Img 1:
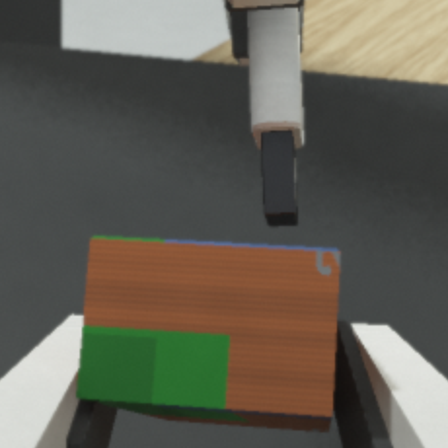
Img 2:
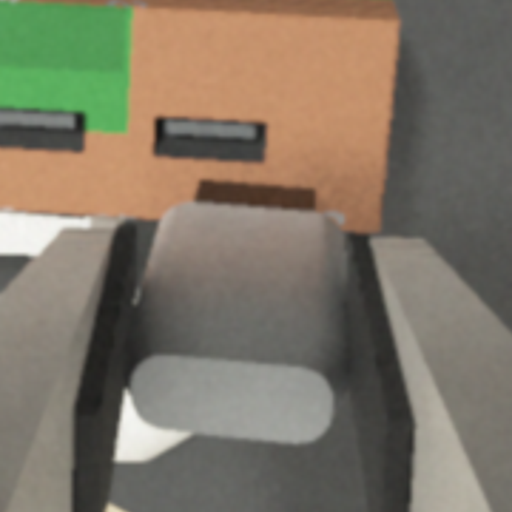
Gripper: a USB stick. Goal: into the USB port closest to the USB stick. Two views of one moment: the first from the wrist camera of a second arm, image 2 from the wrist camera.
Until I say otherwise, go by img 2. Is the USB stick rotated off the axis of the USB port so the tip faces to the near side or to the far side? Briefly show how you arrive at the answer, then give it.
If it were straight, the USB stick would be seen about 23° from end-on
It's seen about 17° from end-on
Its tail end leans 23 - 17 = 6° to the near side, so its tip points to the far side
Final answer: far side

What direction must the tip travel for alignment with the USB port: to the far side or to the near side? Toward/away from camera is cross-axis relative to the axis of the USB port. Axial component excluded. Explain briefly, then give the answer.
Img 2: tip at (255, 203), USB port at (209, 139)
Img 1: tip at (281, 220), USB port at (262, 306)
Let g be the gap along the axis, d the offset away from img 2's camera, and s the offset to the right in img 2
s ≈ 4.9 mm
In img 2 it looks 6.3 mm out along the axis: 0.35 g + 0.93 d - 0.03 s = 6.3
In img 1 it looks 12.5 mm out along the axis: 0.99 g - 0.12 s = 12.5
Solving: g = 13.2 mm, d = 2.0 mm
Final answer: near side

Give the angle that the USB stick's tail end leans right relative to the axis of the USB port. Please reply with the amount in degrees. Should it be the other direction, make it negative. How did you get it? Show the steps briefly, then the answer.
Tip at (255, 203)
30 mm back along its center line: (242, 308)
If it were straight, that would be at (259, 339)
The difference has a component of 17.5 px left
At about 11.72 px/mm, that's 17.5 / 11.72 = 1.5 mm
Its tail end leans asin(1.5 / 30) = 3° that way, so its tip points right
Final answer: -3

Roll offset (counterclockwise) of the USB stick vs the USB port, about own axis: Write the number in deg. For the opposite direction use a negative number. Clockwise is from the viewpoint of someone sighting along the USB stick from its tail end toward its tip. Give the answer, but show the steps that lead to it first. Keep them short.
Across its tip, its midline runs from (197, 198) to (314, 208)
Matched to the USB port, that would run from (197, 199) to (314, 208)
So it's rolled about 0°
Final answer: 0
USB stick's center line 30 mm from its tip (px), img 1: (274, 20)
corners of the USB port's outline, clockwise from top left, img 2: (154, 115), (268, 121), (265, 164), (152, 157)
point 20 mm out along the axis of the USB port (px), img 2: (207, 211)
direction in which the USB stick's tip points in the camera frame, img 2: [0.12, -0.23, 0.96]
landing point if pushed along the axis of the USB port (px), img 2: (254, 156)
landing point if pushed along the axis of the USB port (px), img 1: (276, 311)

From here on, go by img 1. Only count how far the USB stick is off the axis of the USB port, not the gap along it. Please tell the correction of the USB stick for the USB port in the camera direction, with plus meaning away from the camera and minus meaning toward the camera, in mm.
-4.9 mm

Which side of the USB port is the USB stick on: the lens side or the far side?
the far side
